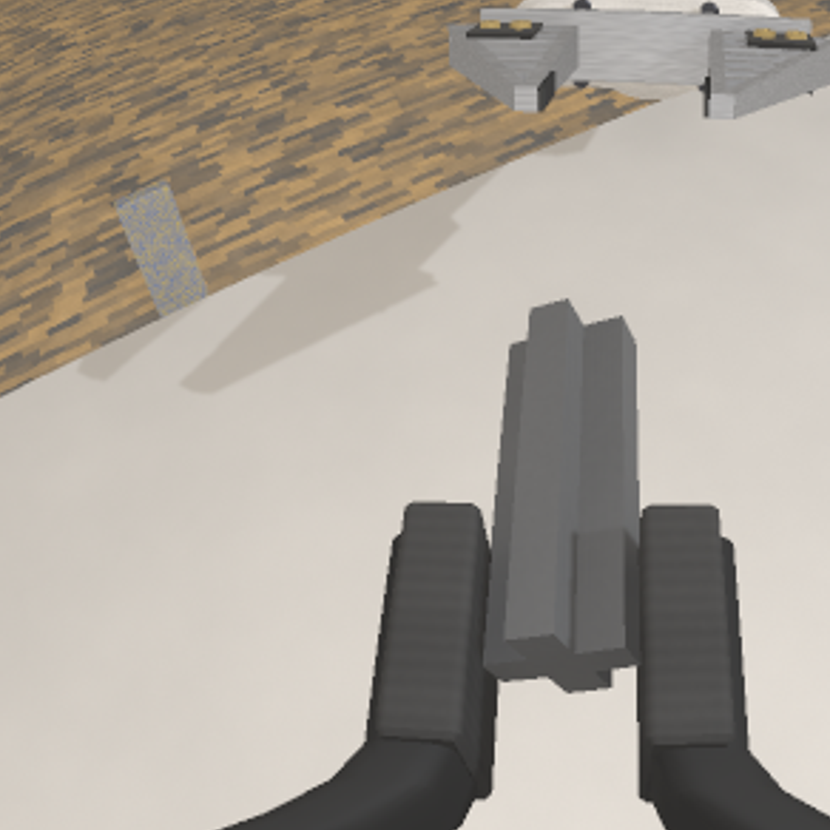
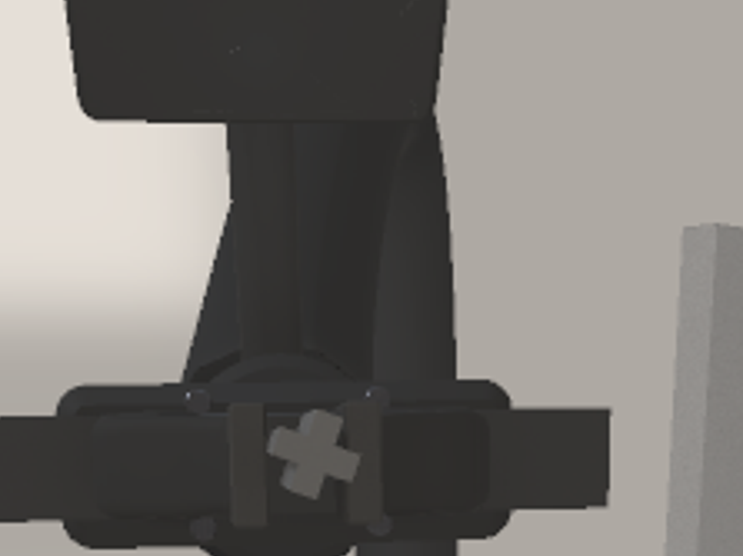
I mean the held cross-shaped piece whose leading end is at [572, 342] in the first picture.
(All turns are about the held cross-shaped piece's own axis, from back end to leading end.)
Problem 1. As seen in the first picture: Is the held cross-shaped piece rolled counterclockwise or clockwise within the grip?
counterclockwise
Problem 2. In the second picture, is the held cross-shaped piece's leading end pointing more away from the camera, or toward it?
toward
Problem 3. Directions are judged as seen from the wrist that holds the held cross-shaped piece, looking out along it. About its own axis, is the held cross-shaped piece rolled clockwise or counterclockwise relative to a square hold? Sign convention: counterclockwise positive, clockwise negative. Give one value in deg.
20.3
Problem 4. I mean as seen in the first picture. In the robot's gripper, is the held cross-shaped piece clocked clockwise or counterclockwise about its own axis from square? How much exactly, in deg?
20.3 degrees counterclockwise
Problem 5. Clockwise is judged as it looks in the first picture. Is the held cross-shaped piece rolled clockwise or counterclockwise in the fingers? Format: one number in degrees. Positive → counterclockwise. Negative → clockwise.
20.3
